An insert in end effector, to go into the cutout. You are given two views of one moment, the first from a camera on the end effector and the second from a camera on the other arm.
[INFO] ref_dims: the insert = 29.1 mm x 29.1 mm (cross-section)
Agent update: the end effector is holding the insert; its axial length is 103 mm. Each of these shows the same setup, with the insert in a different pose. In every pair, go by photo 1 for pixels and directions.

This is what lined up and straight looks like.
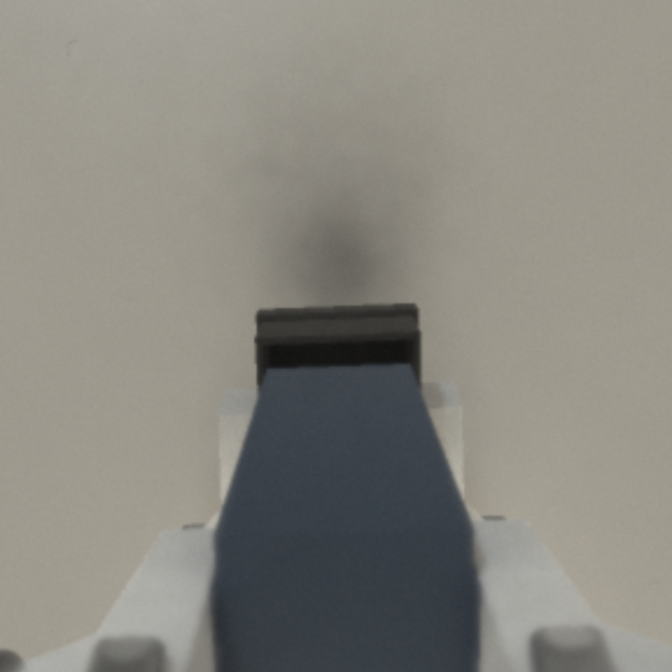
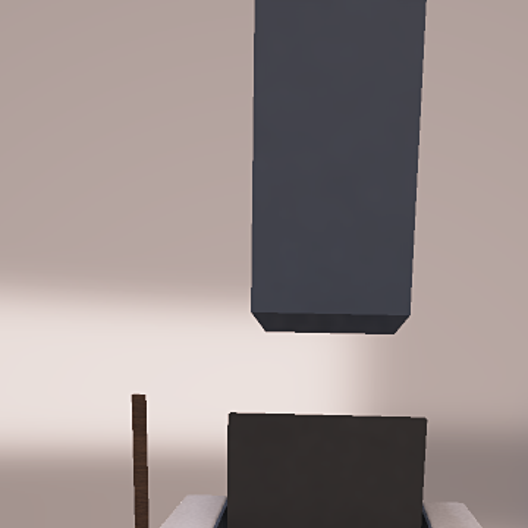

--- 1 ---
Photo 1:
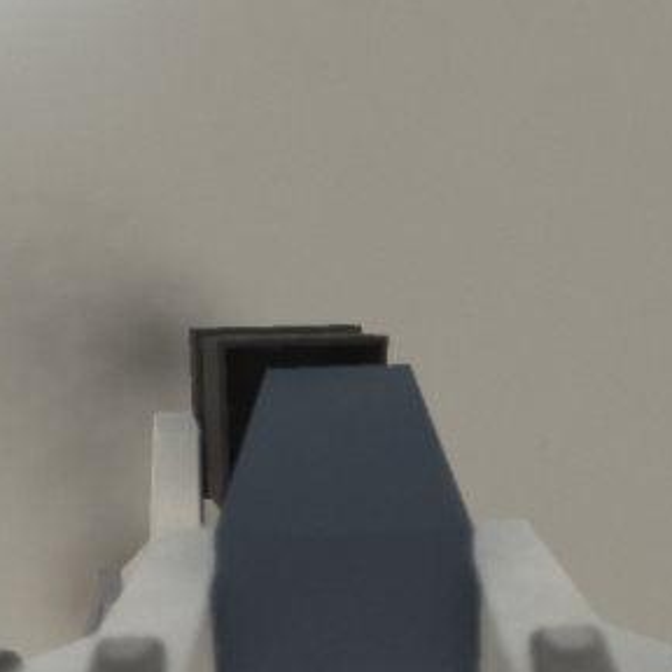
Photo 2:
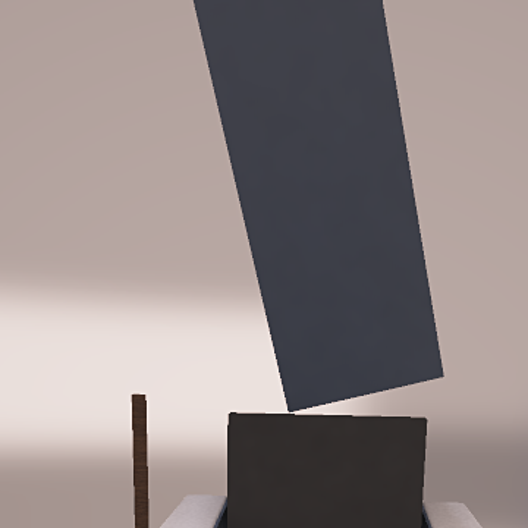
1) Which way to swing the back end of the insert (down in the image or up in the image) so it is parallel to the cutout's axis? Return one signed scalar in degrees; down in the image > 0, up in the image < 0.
-7
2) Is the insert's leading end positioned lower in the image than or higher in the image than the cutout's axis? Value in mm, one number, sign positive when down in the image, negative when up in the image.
1.9
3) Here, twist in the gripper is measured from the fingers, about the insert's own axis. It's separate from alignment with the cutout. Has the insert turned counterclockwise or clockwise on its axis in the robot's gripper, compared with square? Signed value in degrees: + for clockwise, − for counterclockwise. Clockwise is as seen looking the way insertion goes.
0
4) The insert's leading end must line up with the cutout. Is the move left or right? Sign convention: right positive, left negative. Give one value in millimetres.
-6.2
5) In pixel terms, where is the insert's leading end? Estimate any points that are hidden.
(340,436)
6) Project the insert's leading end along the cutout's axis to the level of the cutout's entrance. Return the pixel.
(334,433)

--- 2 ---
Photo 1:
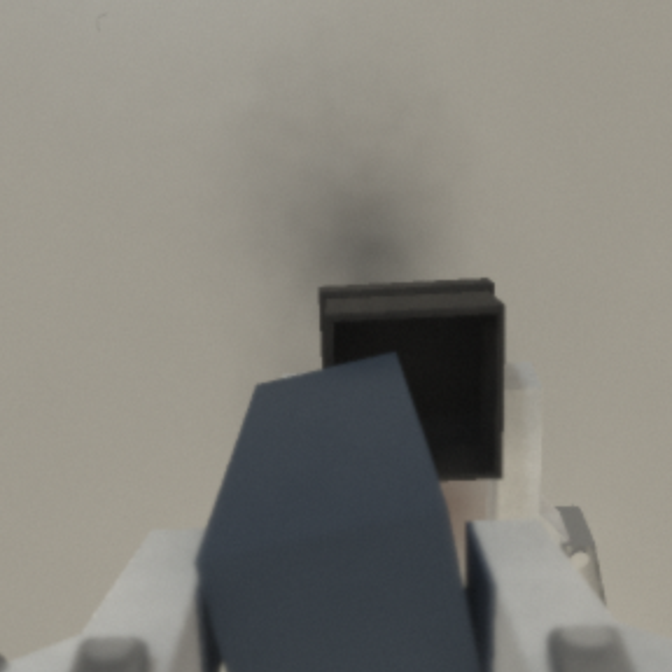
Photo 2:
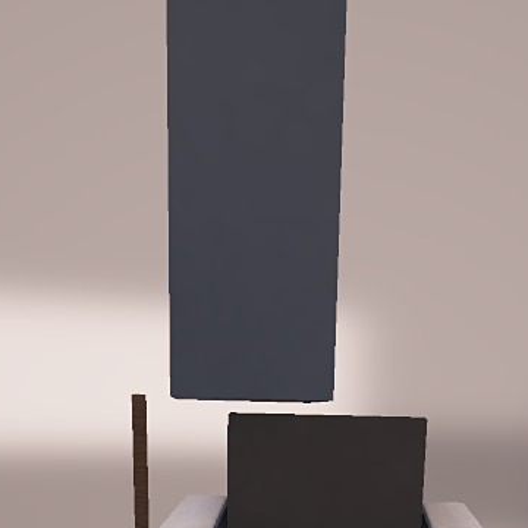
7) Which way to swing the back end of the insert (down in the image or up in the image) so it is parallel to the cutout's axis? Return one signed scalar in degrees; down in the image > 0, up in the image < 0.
0
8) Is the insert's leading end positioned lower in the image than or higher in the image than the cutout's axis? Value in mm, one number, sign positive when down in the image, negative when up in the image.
7.5
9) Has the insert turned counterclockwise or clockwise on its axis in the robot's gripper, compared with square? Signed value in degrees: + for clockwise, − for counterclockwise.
-11
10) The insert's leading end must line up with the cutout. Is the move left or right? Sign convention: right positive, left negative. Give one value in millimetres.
15.4
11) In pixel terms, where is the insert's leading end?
(340,436)
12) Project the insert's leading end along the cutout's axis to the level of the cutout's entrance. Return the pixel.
(340,433)
